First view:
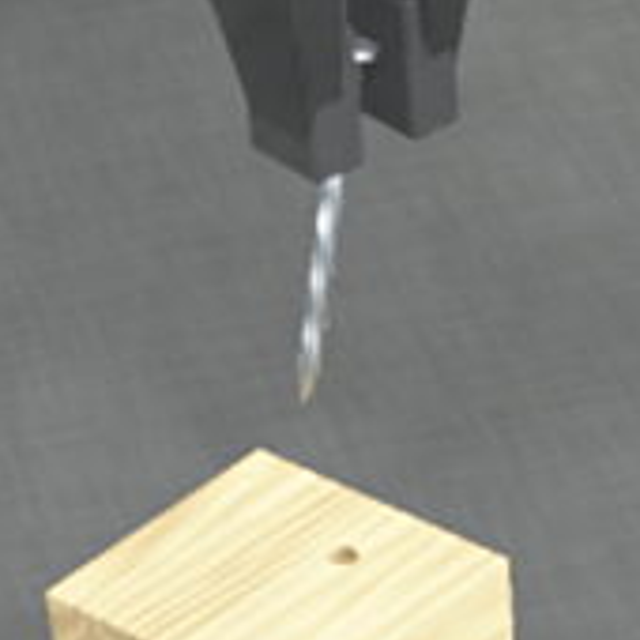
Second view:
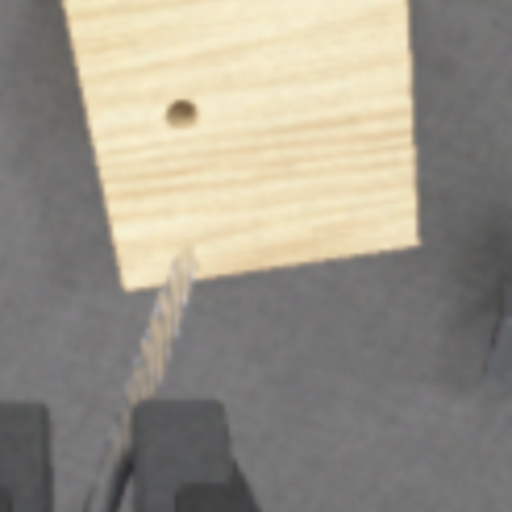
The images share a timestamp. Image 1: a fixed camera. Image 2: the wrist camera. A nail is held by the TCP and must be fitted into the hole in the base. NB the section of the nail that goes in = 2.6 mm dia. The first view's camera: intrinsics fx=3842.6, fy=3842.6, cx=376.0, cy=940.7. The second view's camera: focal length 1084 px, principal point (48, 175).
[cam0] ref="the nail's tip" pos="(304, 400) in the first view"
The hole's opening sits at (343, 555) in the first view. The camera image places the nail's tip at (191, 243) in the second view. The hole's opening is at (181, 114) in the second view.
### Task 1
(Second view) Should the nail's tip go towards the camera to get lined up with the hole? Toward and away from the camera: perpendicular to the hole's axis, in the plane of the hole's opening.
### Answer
yes
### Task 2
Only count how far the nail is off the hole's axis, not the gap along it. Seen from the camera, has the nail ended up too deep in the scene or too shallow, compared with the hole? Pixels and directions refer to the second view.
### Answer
Too deep
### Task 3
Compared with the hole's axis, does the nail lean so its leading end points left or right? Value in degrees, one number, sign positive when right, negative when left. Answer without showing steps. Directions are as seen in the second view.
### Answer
16
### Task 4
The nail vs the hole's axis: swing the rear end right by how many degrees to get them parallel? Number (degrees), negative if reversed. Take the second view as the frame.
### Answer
16
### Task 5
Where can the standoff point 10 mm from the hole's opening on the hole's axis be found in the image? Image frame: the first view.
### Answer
(336, 484)
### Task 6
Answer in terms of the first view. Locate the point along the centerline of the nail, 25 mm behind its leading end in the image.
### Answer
(333, 193)
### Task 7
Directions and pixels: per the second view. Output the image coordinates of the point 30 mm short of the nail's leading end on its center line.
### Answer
(122, 445)
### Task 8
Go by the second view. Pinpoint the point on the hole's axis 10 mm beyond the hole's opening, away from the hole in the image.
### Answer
(189, 156)
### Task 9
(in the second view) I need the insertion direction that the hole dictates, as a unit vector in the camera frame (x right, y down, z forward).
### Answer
[0.02, -0.50, 0.87]
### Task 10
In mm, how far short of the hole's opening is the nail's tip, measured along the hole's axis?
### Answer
18.9 mm
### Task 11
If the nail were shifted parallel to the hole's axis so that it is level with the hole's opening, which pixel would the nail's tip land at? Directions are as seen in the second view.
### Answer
(176, 155)
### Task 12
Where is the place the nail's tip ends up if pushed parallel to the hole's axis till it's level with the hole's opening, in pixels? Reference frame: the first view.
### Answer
(318, 535)
